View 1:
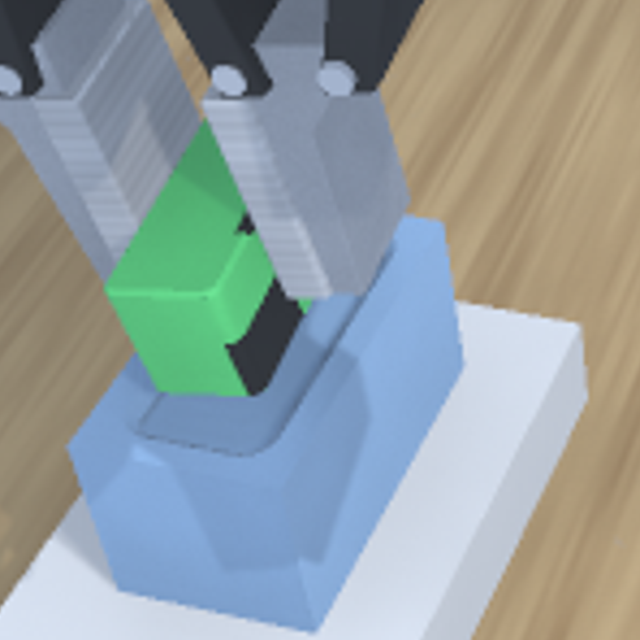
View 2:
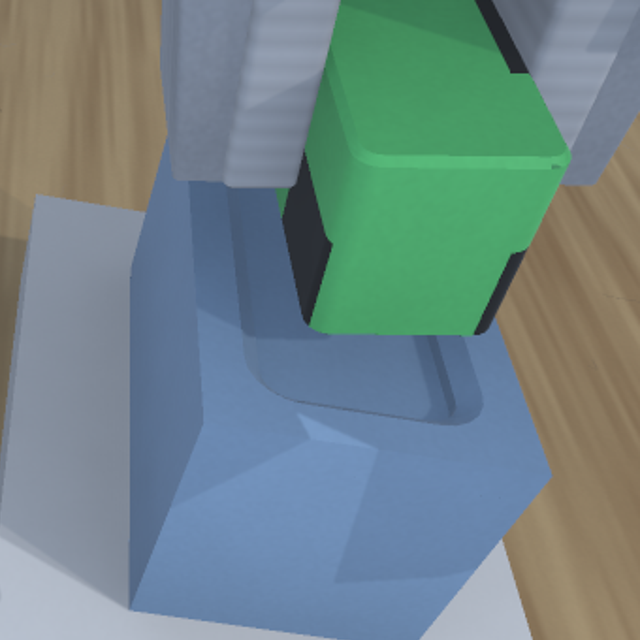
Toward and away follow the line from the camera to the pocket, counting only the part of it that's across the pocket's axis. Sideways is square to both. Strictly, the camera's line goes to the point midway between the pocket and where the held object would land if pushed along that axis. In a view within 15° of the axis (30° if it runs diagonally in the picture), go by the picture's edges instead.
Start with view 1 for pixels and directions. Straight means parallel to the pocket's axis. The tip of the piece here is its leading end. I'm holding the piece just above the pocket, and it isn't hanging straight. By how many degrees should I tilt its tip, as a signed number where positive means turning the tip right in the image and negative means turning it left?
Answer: -9°
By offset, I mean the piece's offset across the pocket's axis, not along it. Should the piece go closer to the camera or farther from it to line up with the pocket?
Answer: Closer
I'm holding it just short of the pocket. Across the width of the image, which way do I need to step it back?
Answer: To the left.
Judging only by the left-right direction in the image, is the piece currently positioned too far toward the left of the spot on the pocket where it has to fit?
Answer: No
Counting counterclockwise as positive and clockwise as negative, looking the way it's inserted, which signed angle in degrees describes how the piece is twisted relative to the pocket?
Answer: 3°
